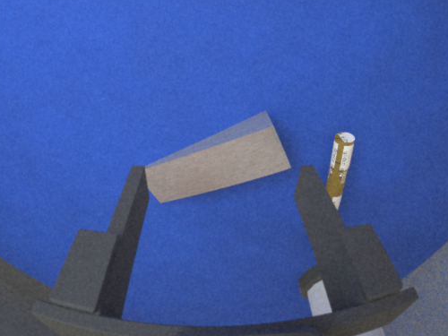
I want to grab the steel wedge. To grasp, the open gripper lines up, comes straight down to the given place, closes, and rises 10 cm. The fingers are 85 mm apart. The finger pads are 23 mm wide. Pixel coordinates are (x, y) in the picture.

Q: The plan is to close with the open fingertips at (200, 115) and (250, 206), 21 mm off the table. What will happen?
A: The fingers miss it, and close on air.
